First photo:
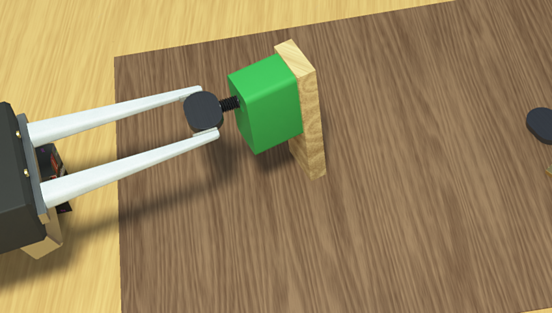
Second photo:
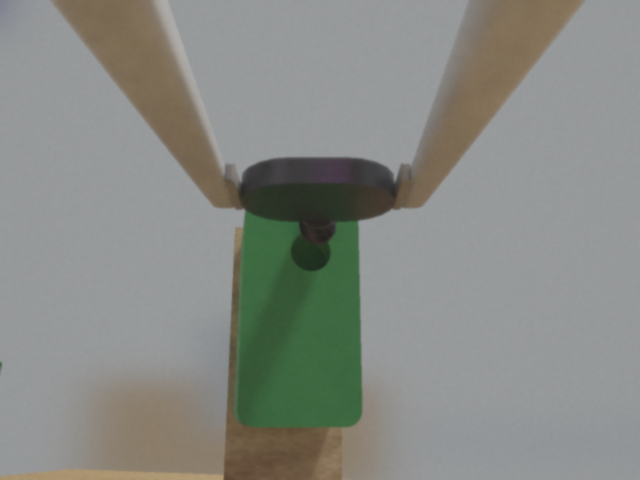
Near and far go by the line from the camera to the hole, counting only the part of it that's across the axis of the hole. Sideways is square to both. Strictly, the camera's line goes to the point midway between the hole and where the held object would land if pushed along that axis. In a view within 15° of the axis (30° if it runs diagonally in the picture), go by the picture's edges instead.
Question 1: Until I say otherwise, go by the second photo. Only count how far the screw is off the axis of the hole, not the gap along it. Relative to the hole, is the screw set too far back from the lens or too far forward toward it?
Too far back from the lens, 6.4 mm.

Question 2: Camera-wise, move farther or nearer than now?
Nearer

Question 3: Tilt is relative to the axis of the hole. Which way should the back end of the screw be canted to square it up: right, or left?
It should be canted right.
